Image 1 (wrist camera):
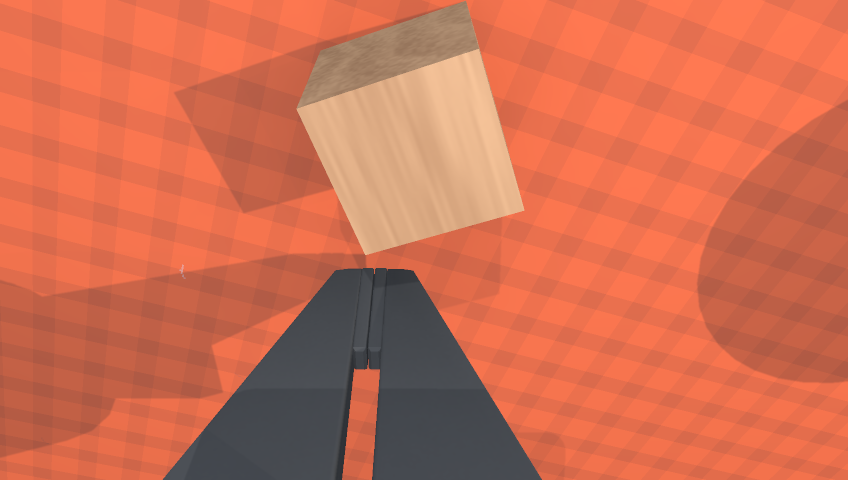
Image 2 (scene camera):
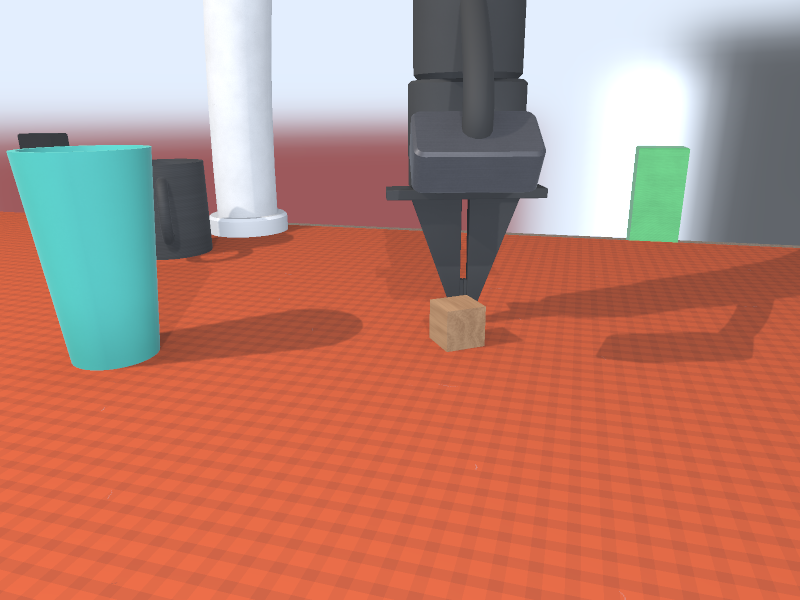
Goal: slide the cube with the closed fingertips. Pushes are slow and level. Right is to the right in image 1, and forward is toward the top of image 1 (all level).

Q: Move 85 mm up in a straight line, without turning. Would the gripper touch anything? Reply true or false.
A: false
